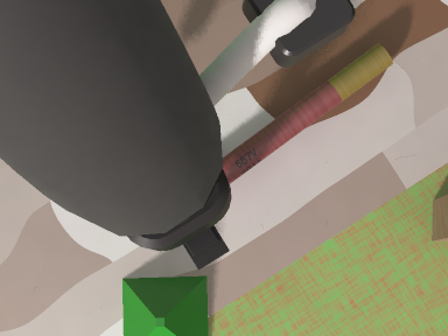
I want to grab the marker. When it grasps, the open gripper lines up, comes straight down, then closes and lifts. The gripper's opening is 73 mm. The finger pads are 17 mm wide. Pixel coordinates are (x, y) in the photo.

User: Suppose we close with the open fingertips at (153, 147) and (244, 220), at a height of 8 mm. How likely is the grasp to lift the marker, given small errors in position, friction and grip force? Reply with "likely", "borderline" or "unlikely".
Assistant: borderline
